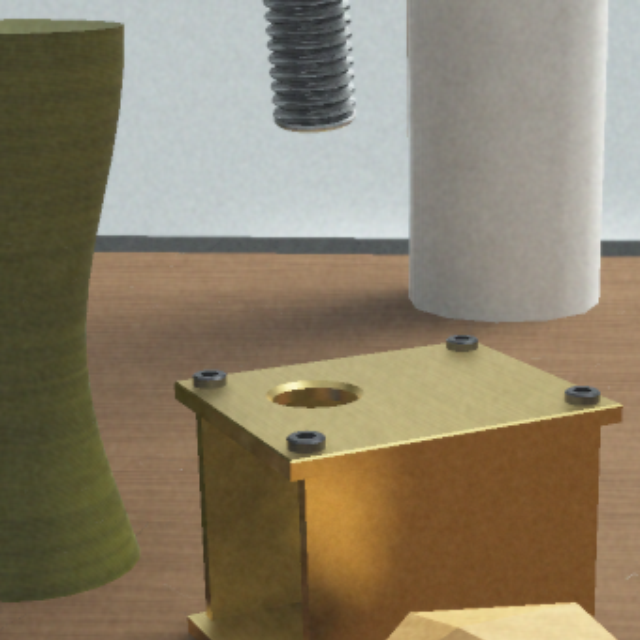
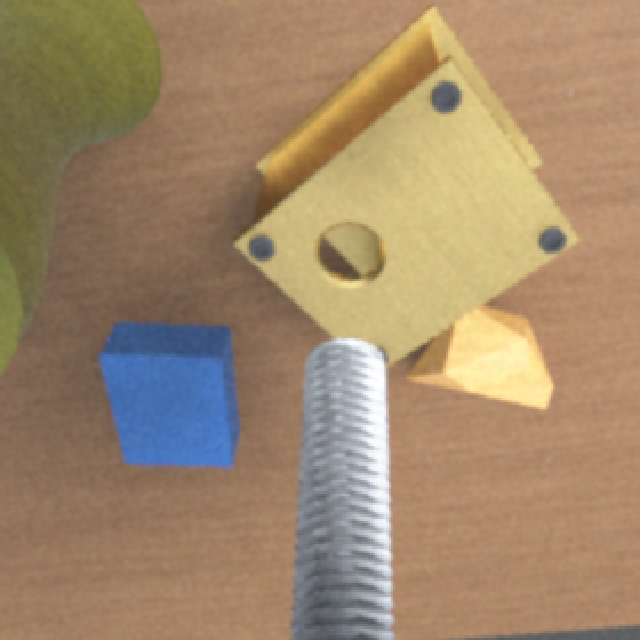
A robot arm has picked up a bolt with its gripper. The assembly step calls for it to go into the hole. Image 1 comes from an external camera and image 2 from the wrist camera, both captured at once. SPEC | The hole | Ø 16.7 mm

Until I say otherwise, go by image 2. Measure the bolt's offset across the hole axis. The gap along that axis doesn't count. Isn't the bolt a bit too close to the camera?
Yes

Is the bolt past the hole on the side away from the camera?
No

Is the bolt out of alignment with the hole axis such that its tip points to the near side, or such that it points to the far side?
Near side

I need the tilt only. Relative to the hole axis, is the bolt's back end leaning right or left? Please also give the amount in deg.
Right, 1 degree
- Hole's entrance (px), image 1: (315, 393)
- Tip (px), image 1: (315, 120)
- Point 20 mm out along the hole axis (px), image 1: (312, 292)
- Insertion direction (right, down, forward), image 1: [0.00, 0.95, 0.32]
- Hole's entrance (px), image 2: (349, 256)
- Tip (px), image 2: (345, 363)
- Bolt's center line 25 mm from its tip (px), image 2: (344, 471)
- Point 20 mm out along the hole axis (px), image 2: (348, 297)
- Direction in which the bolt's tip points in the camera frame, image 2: [-0.01, -0.78, 0.62]
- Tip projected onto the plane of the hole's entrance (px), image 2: (349, 238)
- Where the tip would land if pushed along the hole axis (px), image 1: (322, 386)
